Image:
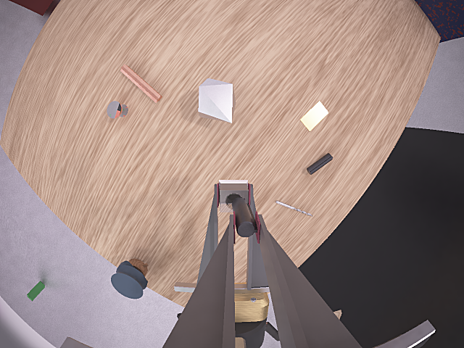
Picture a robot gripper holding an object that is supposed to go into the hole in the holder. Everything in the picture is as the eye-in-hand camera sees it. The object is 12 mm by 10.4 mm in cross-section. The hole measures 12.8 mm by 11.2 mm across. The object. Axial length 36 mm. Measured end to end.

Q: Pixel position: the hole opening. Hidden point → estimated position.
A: [234, 201]
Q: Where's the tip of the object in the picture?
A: [239, 203]
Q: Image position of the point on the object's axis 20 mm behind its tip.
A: [242, 216]
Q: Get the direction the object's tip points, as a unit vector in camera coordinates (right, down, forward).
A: [-0.07, -0.27, 0.96]
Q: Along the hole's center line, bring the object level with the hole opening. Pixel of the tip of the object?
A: [239, 203]
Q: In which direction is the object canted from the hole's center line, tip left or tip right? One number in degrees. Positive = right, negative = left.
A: -3
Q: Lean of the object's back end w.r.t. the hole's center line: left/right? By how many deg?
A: 3° right
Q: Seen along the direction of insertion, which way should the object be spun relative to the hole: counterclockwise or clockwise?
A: It should be spun counterclockwise.
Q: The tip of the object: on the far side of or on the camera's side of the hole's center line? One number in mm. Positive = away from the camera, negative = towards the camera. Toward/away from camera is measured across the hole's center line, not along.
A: 2
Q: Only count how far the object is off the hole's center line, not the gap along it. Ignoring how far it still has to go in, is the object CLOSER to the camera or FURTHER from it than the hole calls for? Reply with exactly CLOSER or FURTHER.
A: FURTHER
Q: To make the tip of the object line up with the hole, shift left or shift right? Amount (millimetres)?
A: 3 mm left
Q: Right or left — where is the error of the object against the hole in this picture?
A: Right
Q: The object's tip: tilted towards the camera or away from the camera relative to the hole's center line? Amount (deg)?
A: 2° towards
